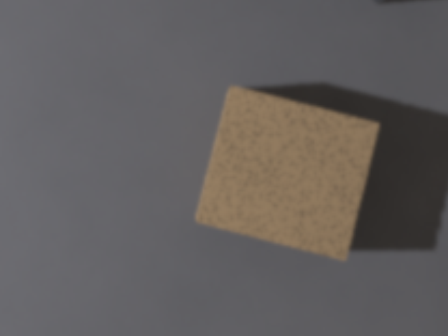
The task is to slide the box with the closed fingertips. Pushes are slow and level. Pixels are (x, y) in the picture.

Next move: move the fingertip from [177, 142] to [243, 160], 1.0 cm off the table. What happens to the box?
It slides along with almost no turn.
